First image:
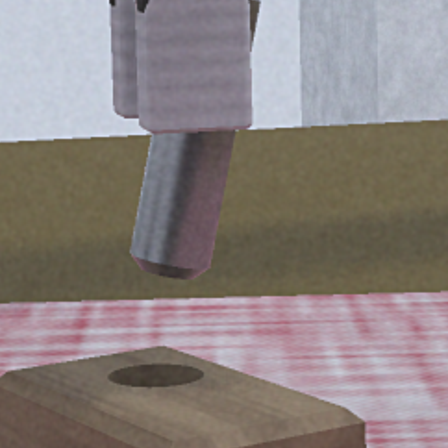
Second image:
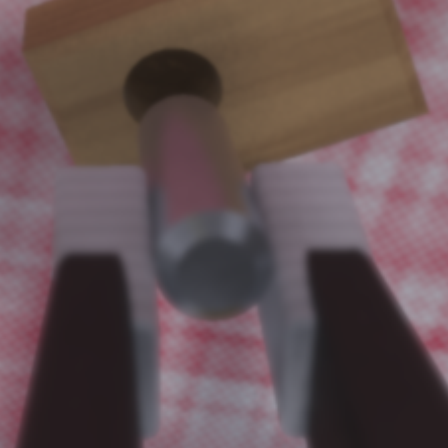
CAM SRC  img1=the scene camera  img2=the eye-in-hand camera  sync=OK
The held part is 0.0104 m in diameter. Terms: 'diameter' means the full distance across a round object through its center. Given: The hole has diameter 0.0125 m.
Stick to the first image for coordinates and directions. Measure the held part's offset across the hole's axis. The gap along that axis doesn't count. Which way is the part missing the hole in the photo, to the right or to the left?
It's missing it to the right.
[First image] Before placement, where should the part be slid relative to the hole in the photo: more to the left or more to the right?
It should be slid more to the left.
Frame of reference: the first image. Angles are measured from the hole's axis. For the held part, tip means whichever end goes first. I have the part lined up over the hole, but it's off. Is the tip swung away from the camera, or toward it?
Toward the camera.
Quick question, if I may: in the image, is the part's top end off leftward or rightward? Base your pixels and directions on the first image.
It is off 12° rightward.
